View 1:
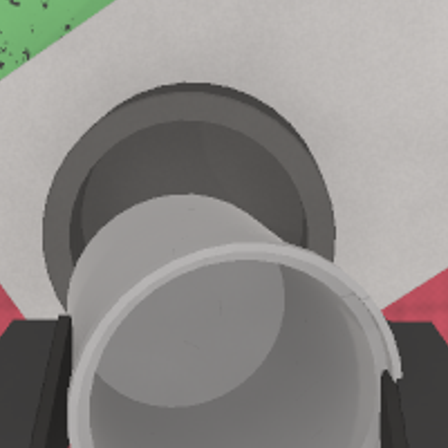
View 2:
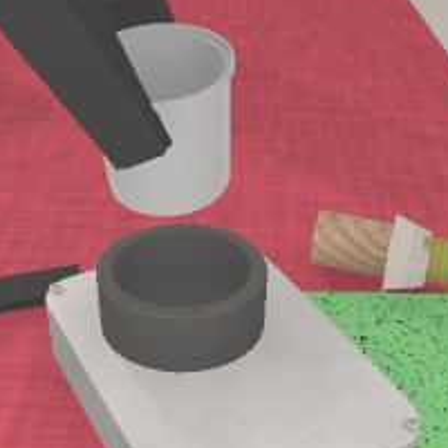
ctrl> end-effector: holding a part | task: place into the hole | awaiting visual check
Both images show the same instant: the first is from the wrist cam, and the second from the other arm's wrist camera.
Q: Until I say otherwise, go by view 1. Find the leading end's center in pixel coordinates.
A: (180, 304)
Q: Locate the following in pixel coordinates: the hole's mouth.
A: (188, 239)
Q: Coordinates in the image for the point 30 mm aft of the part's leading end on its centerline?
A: (225, 382)
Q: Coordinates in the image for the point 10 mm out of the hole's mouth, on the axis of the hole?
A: (185, 252)
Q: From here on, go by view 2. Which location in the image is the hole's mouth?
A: (181, 266)
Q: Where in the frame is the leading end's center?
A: (169, 175)
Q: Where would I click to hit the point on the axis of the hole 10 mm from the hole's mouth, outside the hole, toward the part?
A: (181, 237)
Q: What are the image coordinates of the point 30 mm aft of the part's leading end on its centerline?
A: (158, 87)
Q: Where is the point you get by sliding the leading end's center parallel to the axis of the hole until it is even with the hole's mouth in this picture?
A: (172, 265)
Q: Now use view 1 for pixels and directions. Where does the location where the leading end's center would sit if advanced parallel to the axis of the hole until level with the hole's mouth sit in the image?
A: (189, 254)
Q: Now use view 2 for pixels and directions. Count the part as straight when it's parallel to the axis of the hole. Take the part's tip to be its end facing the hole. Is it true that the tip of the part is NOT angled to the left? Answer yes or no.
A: yes
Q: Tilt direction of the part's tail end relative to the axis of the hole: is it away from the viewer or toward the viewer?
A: toward
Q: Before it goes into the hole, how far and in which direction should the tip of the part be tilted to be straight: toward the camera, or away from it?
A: 13° toward the camera
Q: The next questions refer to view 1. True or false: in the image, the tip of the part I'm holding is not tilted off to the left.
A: False
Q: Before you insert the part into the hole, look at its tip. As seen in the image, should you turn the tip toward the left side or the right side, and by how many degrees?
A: The right side, 14 degrees
